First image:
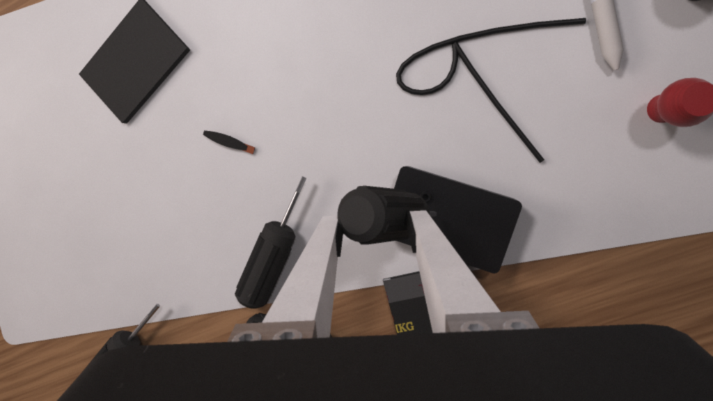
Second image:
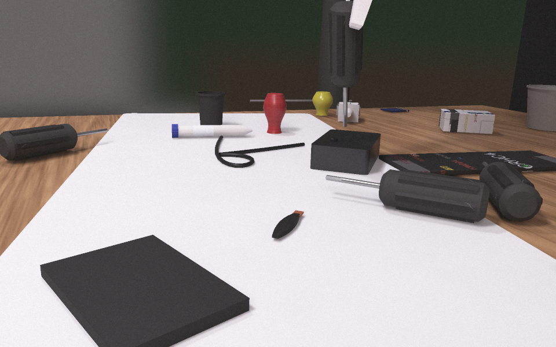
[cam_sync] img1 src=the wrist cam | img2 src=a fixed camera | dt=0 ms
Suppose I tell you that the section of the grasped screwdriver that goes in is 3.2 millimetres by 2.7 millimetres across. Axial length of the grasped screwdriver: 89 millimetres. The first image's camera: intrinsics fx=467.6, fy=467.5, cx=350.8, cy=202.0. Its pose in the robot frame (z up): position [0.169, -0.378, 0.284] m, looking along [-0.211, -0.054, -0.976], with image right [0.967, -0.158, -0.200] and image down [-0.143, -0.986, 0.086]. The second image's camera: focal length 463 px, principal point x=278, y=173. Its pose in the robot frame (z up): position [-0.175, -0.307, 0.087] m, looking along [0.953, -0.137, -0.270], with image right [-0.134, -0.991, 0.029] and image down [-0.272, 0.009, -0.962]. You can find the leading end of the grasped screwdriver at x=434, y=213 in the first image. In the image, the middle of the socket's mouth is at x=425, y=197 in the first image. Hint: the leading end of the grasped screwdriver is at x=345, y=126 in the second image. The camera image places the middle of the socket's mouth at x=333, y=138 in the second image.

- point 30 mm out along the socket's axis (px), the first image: x=422, y=201
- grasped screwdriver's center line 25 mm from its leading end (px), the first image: x=417, y=214
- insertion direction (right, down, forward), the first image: [0.20, -0.09, 0.98]
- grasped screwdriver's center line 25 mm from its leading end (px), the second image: x=345, y=95
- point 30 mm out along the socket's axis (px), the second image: x=336, y=97
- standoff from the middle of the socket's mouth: 8 mm
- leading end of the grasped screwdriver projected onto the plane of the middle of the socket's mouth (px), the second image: x=344, y=137
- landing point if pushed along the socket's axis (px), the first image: x=434, y=212
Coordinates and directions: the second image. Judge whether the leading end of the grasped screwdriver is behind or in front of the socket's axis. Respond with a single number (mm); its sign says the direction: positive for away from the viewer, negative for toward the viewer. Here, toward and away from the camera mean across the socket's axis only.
6
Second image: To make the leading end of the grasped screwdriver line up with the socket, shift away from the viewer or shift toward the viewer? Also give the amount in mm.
6 mm toward
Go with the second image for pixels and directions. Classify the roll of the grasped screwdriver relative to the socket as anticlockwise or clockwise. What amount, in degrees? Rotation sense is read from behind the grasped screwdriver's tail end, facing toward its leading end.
Unclear from this view: probably between 4° anticlockwise and 45° anticlockwise. I'd look again from closer, or from another side.
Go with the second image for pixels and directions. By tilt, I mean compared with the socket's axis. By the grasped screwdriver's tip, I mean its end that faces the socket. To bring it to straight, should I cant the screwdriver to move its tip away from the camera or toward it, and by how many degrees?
Tip toward the camera, 18°
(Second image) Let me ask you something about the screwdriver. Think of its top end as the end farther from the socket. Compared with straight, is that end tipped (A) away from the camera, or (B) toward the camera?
B
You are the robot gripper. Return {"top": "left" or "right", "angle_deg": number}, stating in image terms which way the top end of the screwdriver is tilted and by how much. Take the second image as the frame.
{"top": "left", "angle_deg": 3}
